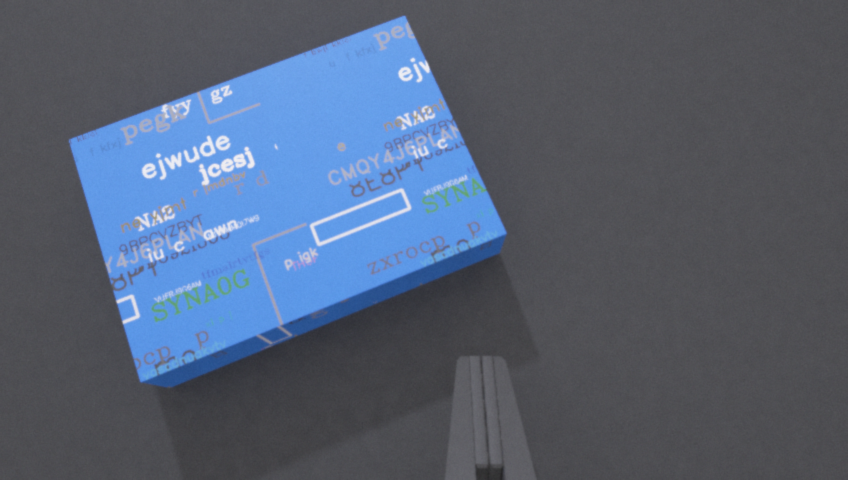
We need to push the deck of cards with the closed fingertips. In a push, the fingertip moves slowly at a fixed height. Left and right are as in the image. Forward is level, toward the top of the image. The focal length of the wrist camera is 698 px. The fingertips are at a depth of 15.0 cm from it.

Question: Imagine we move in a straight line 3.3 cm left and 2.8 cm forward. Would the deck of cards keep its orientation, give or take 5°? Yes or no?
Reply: Yes
